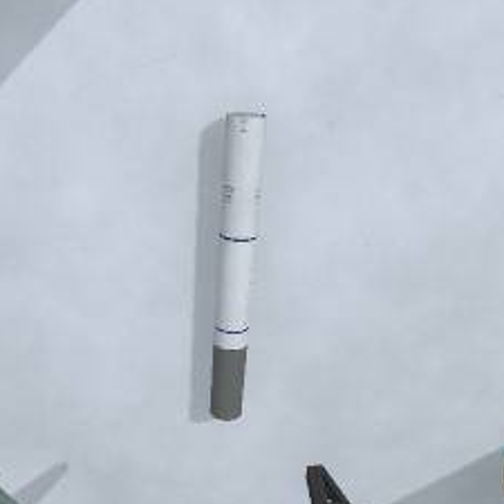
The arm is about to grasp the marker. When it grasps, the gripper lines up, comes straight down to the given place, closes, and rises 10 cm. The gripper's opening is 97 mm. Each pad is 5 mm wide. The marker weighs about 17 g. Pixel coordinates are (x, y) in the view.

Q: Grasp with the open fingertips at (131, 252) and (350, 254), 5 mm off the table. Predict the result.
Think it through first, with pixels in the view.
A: Way in: clear.
The fingers overlap it by 11 mm from their tips.
Width at the pads: 15 mm
Once gripped, the pads press on it head-on.
Weight: about 17 g
Center of mass: (234, 283), 13 mm horizontally from the middle of where it's gripped
The pads can hold that.
Answer: It's held firmly, and lifts cleanly.
